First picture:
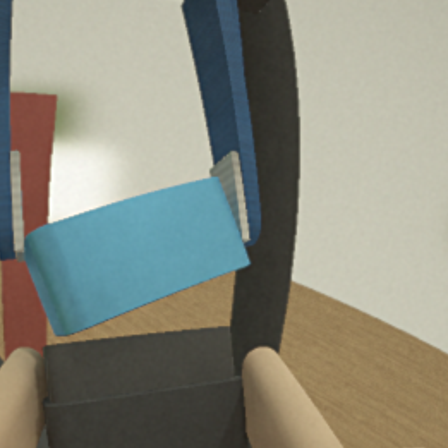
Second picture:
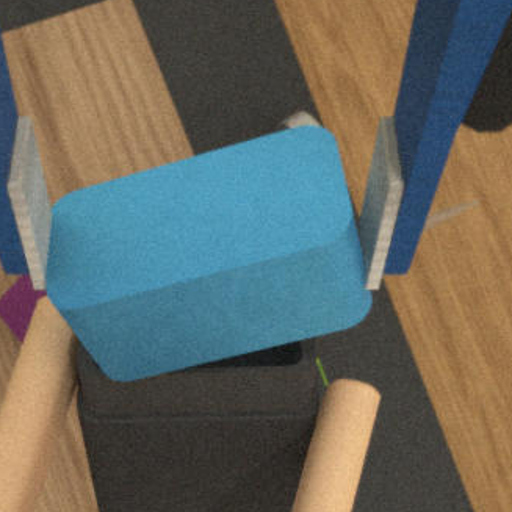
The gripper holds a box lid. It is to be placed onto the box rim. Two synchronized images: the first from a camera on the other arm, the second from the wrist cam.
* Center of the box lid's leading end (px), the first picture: (152, 298)
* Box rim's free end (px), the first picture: (134, 336)
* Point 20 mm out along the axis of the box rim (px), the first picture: (125, 263)
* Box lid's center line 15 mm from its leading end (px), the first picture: (133, 246)
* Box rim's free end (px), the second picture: (196, 331)
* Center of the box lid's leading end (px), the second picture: (228, 298)
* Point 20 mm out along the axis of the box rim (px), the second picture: (195, 263)
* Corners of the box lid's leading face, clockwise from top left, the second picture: (97, 278), (352, 210), (377, 322), (101, 388)
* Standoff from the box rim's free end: 9.8 mm
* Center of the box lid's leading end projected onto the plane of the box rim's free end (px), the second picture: (227, 330)
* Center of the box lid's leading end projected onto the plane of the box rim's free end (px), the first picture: (156, 333)

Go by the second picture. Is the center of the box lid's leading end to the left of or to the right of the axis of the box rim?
Right

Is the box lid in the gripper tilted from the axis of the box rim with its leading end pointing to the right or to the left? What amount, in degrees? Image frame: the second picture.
16 degrees right

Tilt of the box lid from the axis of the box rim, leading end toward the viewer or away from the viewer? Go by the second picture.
Away

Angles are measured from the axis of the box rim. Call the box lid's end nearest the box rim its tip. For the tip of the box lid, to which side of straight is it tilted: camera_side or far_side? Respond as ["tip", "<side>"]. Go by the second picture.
["tip", "far_side"]

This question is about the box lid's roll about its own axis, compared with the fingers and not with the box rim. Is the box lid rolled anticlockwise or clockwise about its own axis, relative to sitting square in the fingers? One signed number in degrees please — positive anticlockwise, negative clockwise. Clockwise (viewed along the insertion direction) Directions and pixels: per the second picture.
6

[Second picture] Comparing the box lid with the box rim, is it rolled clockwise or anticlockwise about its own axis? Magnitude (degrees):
3 degrees anticlockwise

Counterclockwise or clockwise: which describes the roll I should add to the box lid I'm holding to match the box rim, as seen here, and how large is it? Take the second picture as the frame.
Clockwise, 3°.

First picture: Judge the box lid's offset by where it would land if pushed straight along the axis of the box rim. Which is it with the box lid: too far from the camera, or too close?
Too far from the camera, 2.0 mm.
